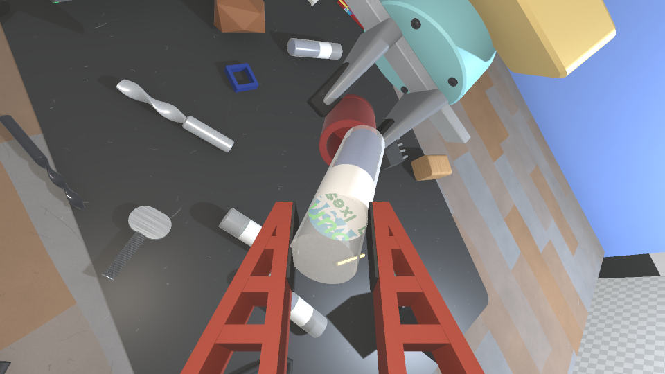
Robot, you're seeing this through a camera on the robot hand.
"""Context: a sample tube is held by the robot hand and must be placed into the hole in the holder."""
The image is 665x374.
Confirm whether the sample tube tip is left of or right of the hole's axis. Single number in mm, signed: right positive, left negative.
+6.9
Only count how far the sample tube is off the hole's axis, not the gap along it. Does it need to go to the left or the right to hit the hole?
left
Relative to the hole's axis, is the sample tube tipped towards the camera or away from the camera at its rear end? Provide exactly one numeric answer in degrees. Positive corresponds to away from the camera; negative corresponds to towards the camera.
0.0
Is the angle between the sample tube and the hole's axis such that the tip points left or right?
Right
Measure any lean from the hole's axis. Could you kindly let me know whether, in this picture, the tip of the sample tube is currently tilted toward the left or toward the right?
The tip is tilted toward the right.
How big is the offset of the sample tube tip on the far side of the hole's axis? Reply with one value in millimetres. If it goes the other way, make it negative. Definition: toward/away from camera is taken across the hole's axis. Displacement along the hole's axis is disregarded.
-8.3
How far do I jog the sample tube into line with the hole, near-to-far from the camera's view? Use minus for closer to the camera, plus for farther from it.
+8.3 mm
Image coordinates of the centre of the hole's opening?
(348, 147)
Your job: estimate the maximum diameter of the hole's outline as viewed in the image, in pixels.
44
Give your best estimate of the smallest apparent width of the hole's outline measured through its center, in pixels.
40
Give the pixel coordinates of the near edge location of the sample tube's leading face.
(364, 126)
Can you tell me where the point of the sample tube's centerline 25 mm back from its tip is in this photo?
(352, 175)
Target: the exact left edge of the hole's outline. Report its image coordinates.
(326, 147)
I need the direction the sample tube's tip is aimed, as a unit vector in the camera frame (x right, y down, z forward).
[0.24, -0.56, 0.80]
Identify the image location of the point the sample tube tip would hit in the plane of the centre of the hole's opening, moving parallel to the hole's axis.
(363, 131)
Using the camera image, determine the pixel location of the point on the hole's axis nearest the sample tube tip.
(347, 161)
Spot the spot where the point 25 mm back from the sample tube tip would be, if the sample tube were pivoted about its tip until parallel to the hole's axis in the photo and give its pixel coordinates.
(364, 176)
